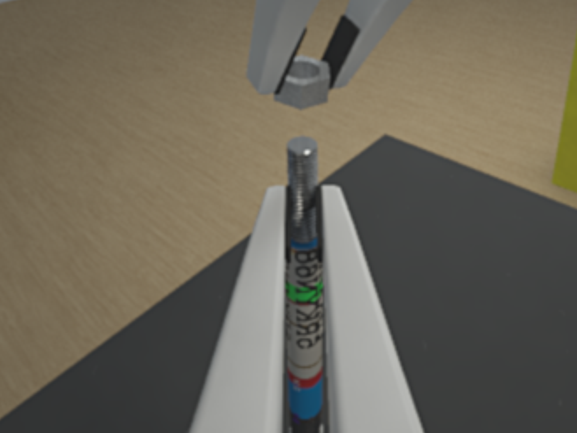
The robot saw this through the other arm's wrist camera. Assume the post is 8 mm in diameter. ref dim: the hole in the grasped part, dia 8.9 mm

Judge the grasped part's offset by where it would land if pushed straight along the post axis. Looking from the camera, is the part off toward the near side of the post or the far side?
Far side

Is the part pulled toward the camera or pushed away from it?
pushed

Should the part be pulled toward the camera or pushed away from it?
pulled

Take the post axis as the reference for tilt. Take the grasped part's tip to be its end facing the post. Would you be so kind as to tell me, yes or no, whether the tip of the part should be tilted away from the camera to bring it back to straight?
No

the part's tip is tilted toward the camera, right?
no

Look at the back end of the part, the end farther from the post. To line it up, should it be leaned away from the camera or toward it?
Away
